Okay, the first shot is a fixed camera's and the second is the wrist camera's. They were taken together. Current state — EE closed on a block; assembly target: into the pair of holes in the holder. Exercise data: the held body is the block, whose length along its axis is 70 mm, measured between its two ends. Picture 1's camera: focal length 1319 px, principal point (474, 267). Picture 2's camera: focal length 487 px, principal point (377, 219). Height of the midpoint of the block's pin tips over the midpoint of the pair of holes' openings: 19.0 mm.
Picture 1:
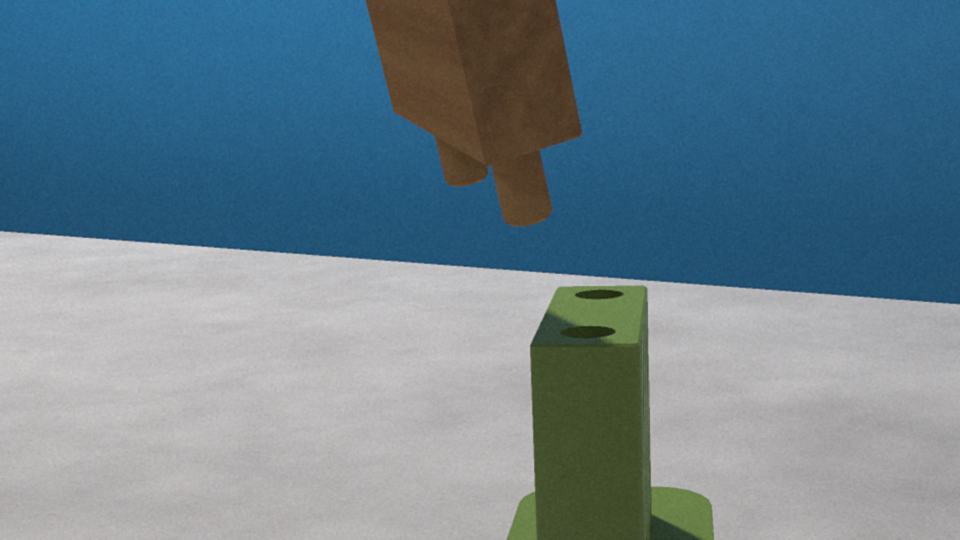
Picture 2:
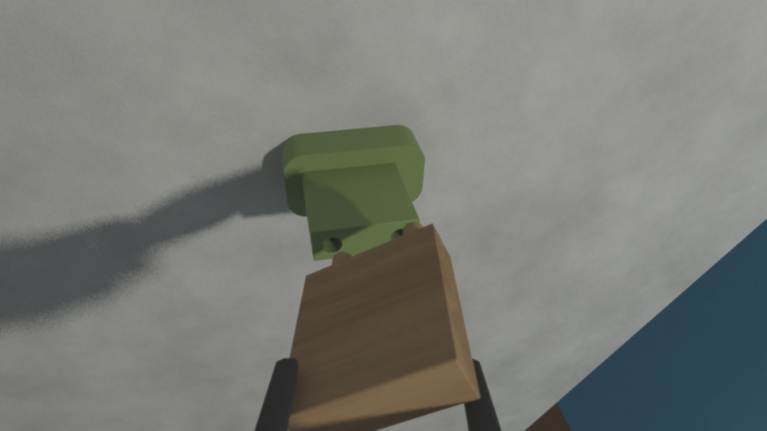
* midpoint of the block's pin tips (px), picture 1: (496, 198)
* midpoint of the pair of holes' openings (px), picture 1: (593, 311)
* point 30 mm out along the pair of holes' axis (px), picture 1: (589, 127)
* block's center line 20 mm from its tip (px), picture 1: (469, 79)
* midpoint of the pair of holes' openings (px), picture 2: (366, 240)
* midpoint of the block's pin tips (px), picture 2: (377, 244)
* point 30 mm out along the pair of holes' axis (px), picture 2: (381, 295)
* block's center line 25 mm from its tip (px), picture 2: (377, 289)
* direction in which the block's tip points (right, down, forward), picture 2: [0.00, -0.53, 0.85]
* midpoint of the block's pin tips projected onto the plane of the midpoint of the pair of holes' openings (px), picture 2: (367, 212)
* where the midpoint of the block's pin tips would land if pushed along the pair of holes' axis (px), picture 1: (500, 312)

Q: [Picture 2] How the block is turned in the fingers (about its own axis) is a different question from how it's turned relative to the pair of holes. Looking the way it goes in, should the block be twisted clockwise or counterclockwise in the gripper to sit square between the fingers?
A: It should be twisted clockwise in the gripper.

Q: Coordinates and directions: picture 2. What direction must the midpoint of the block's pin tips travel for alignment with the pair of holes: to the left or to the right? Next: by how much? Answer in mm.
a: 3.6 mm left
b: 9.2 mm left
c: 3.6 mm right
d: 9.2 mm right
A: a

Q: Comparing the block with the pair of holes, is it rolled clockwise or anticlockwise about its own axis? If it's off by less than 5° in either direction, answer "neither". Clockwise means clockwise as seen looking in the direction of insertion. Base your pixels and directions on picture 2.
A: anticlockwise

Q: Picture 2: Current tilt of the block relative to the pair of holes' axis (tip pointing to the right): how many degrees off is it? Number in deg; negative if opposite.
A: 9.7

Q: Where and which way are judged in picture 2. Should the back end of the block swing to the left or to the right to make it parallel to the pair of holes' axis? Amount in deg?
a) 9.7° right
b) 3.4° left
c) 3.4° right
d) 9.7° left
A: a

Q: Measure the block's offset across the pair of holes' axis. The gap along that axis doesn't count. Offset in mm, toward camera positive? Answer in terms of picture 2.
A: 15.0 mm

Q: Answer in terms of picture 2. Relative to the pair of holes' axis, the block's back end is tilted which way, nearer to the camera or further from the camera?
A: nearer

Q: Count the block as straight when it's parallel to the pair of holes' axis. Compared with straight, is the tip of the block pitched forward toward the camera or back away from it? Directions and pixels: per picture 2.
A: The tip is pitched back away from the camera.
